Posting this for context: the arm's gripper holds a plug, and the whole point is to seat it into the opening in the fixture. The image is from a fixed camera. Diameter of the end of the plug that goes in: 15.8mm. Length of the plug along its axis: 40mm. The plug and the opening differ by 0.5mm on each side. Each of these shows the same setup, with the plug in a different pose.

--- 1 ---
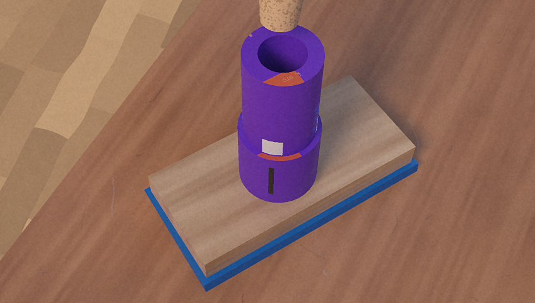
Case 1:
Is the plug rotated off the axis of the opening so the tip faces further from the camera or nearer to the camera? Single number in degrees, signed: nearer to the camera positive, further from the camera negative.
6
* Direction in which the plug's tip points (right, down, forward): [-0.07, 0.64, 0.76]

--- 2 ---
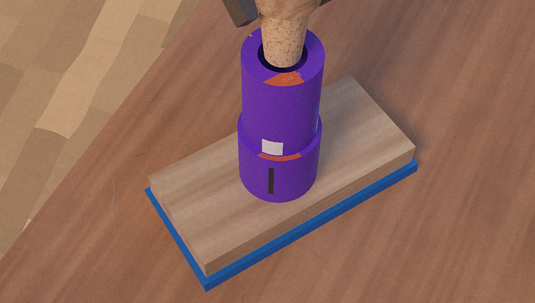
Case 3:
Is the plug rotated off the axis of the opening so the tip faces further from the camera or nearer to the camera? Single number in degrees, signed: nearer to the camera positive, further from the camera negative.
0
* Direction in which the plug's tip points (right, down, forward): [-0.01, 0.56, 0.83]

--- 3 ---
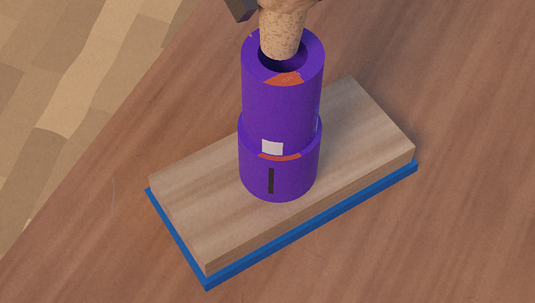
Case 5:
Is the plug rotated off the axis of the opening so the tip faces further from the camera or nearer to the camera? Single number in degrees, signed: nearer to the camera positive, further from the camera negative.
-1
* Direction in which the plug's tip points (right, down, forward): [-0.06, 0.54, 0.84]

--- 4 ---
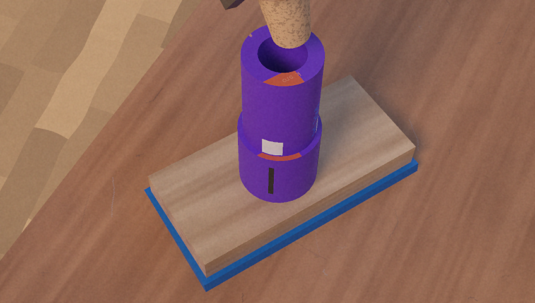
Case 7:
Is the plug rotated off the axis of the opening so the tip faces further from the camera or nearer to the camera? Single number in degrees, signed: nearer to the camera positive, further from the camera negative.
-4
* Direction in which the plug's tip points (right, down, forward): [0.16, 0.51, 0.85]

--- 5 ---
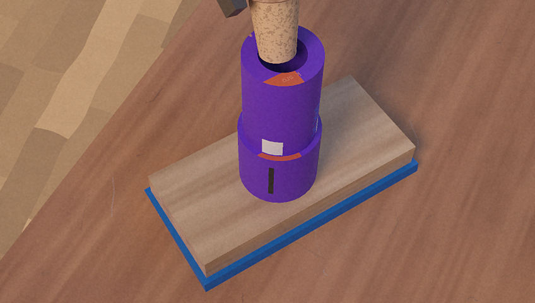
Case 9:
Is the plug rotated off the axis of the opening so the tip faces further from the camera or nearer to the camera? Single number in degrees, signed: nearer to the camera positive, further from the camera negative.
10
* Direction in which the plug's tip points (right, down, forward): [0.06, 0.70, 0.71]

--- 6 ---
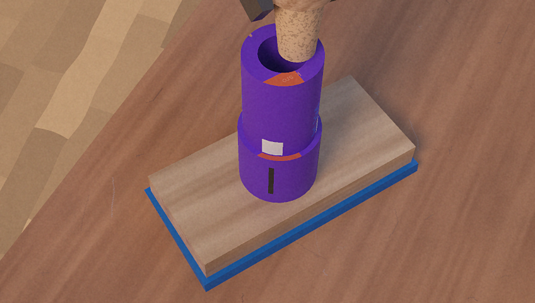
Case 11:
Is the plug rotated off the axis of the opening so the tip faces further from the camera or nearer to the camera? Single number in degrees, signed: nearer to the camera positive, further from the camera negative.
2
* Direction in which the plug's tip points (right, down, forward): [0.00, 0.60, 0.80]

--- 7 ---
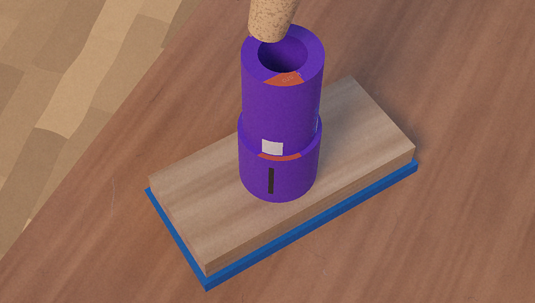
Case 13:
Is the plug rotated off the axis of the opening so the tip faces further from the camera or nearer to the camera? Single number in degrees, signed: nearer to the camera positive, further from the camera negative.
1
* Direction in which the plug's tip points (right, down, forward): [-0.20, 0.56, 0.80]

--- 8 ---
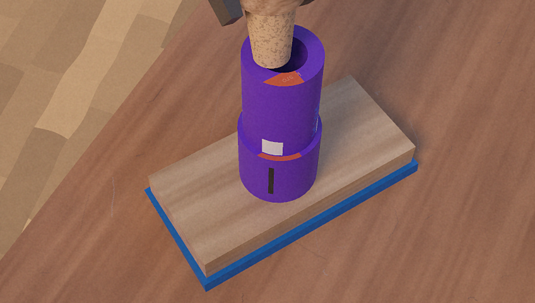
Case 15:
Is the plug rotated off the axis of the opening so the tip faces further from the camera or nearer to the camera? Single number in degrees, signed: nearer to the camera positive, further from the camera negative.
4
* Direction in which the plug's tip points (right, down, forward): [0.02, 0.62, 0.79]
